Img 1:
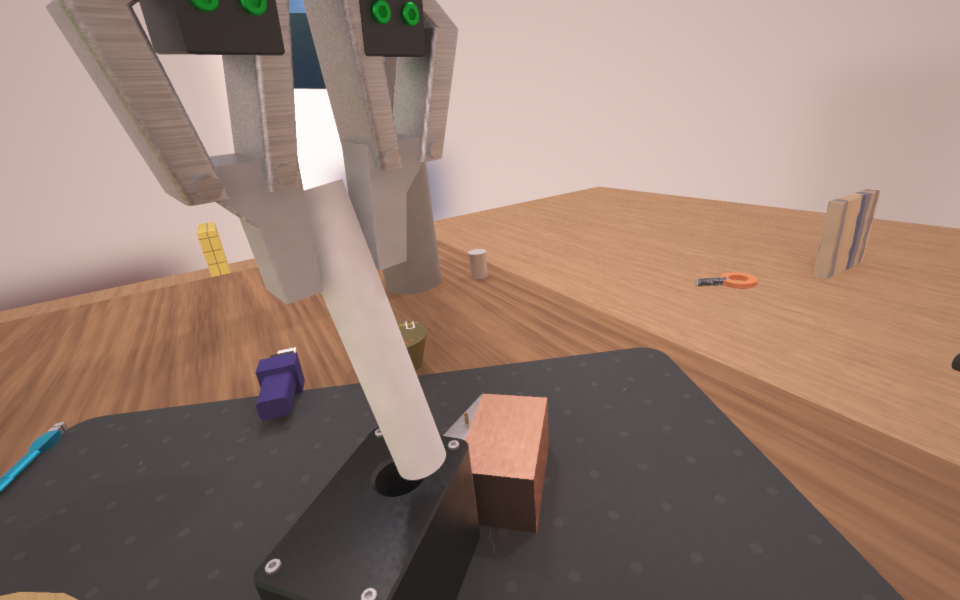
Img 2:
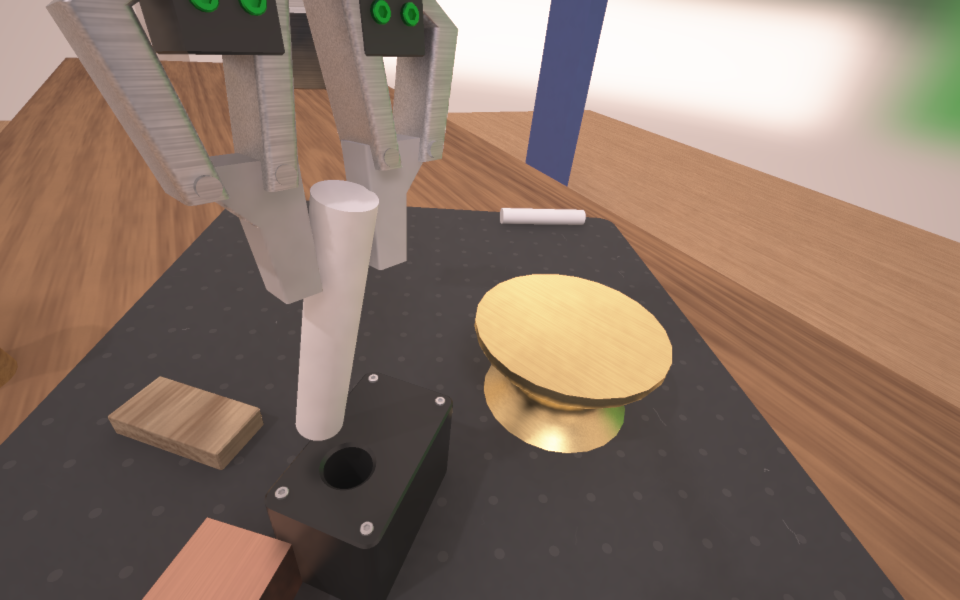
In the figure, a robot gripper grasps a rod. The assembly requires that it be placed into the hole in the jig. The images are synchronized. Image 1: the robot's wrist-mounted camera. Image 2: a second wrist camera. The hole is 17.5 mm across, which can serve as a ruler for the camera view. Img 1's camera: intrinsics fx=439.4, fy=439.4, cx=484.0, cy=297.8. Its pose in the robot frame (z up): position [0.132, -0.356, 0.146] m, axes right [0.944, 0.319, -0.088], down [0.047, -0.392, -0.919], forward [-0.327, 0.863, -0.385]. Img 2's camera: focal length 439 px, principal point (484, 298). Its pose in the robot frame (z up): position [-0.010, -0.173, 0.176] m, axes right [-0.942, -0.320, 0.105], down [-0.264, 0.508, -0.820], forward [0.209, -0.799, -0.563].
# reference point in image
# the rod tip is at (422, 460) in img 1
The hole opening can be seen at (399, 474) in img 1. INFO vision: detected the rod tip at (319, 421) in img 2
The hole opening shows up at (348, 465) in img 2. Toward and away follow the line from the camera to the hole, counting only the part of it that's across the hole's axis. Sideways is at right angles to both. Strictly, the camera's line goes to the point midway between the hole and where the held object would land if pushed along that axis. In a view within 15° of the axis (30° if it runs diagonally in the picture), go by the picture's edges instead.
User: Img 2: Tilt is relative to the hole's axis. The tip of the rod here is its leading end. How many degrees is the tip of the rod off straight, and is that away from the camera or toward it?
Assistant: 5.8°, away from the camera

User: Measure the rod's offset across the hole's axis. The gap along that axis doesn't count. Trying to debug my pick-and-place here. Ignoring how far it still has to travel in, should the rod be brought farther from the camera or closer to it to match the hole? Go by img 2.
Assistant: Closer

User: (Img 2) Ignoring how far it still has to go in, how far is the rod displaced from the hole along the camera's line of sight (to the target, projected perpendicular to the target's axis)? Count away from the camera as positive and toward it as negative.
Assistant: +12 mm

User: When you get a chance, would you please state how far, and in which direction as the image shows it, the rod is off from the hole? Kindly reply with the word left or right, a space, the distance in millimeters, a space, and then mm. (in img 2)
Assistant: left 7 mm

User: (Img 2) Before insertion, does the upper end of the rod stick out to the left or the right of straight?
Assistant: right

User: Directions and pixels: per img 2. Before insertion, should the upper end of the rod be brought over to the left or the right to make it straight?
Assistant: left

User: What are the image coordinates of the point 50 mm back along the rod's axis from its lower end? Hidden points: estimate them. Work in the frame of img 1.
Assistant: (368, 327)

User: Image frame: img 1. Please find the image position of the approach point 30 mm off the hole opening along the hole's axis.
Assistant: (384, 405)

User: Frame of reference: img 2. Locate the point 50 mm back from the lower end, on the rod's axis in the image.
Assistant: (331, 318)

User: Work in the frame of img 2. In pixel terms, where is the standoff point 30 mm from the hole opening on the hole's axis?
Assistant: (341, 409)

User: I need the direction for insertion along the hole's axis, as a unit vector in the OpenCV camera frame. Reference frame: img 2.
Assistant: [-0.10, 0.82, 0.56]

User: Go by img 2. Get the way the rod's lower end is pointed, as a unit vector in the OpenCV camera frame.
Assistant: [-0.28, 0.77, 0.57]

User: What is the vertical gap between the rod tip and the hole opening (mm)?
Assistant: 13 mm

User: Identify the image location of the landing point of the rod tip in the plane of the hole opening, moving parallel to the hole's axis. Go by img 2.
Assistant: (323, 443)

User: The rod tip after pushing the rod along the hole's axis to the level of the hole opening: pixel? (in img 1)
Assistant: (427, 490)
